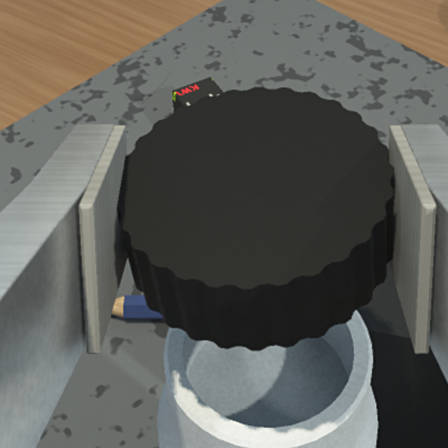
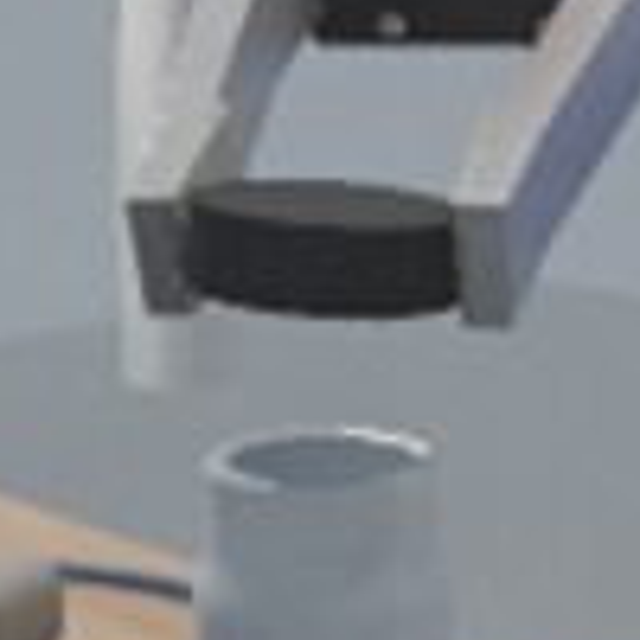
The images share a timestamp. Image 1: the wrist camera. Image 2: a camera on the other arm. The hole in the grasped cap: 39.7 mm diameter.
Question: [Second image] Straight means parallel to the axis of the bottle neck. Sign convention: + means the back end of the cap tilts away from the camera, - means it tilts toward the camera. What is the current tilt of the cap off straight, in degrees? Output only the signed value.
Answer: -2
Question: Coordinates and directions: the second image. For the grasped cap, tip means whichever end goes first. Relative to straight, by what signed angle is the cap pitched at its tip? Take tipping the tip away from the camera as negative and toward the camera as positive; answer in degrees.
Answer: -2°
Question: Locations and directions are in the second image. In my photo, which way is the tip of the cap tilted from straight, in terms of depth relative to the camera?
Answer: Away from the camera
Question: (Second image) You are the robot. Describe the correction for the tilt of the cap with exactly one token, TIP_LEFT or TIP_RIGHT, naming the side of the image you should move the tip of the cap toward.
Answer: TIP_RIGHT
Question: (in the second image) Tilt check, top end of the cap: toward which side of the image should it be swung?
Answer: Left
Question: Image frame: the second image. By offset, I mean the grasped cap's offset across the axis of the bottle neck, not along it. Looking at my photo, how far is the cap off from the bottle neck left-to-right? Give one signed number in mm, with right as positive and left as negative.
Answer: +0.8 mm
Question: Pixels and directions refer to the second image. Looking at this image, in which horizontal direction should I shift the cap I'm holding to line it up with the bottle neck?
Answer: To the left.
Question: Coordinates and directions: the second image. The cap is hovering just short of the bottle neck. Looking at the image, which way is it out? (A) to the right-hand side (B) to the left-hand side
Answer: A
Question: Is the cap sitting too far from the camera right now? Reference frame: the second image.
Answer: No
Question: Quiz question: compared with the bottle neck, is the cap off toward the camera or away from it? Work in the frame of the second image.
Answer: Toward it
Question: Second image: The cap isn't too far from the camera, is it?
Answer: No, it isn't.
